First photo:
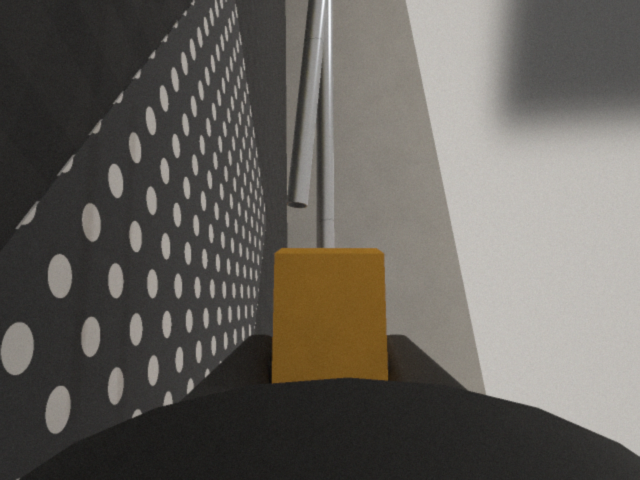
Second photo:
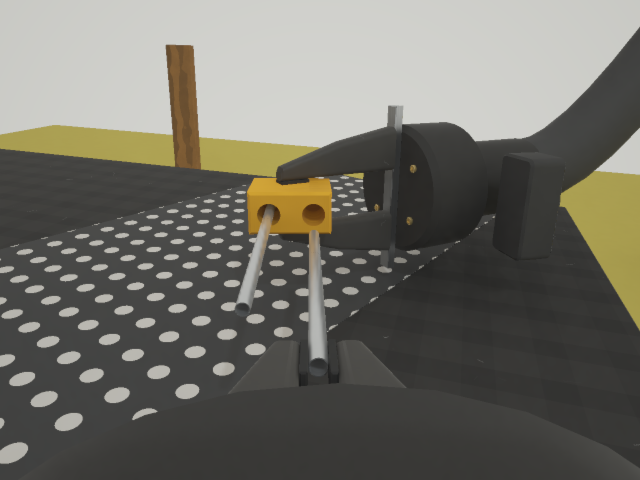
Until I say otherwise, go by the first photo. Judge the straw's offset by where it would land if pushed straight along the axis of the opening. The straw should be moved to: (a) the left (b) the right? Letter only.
b
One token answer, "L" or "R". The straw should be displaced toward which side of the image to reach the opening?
R
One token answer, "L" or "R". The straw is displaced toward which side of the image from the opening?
L
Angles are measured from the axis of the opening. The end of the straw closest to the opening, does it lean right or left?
It leans left.
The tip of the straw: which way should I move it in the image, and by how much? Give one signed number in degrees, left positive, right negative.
-5.1°
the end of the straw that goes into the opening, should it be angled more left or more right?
right
